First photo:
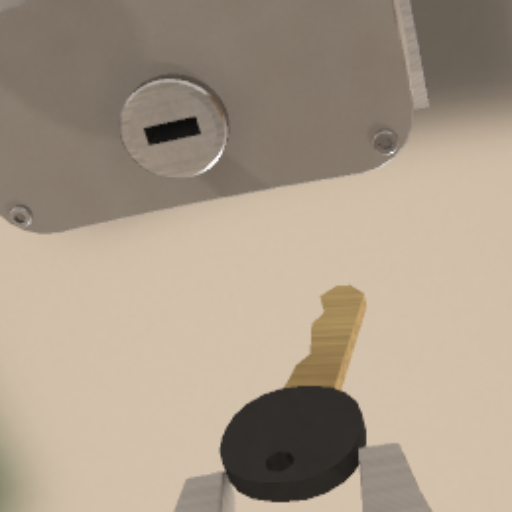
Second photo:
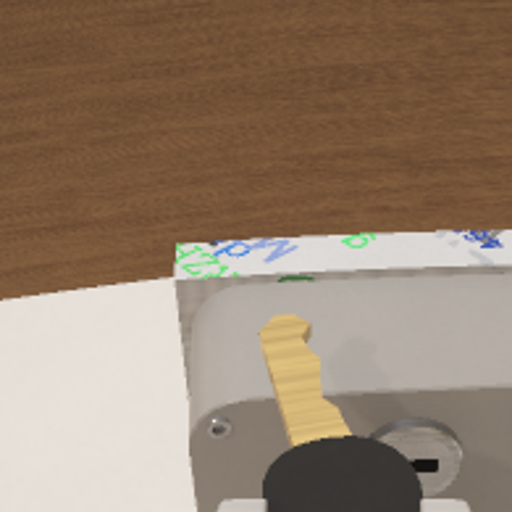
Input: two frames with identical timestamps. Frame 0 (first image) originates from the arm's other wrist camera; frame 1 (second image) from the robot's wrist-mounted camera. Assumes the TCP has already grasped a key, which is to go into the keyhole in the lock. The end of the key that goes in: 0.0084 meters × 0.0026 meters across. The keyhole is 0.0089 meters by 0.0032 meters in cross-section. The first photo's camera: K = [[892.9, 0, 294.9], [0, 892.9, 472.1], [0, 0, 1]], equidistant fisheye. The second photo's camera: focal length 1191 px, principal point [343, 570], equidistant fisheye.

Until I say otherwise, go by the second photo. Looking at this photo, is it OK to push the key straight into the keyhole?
No. Swing the key's back end 9° left, pivoting on its tip. Move the key 17.7 mm right and 36.2 mm to the far side. Then slide it straight in.
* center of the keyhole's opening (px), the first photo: [172, 130]
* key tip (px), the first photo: [345, 291]
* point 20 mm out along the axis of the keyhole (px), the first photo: [144, 184]
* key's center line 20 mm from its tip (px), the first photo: [320, 362]
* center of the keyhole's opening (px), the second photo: [412, 466]
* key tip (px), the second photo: [283, 321]
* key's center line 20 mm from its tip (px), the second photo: [311, 408]
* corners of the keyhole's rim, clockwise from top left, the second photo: [387, 461], [438, 458], [437, 471], [386, 474]
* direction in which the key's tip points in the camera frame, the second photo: [-0.23, -0.75, 0.62]
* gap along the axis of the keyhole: 2.1 mm
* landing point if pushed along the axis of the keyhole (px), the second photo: [282, 313]
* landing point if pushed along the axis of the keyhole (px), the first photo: [345, 285]

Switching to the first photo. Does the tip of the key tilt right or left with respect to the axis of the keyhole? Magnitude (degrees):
8° right

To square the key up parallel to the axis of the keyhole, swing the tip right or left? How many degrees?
8° left

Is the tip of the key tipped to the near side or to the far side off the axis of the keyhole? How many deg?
4° to the near side
